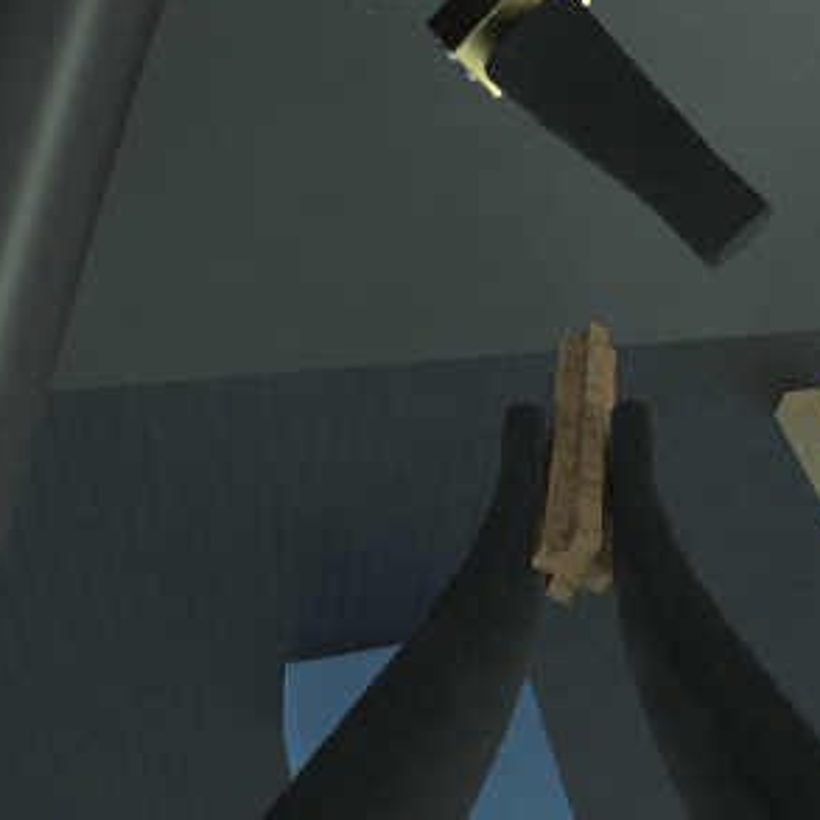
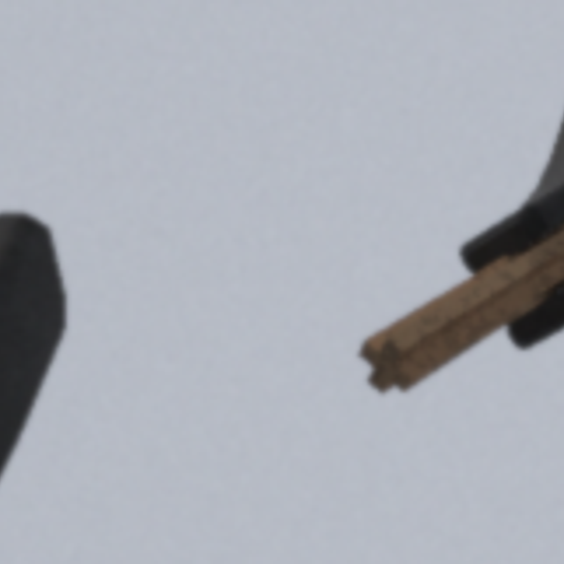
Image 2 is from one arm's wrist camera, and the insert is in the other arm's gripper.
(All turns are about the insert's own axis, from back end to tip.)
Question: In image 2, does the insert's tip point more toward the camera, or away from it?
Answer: Toward
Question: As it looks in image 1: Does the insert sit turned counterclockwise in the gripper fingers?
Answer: No
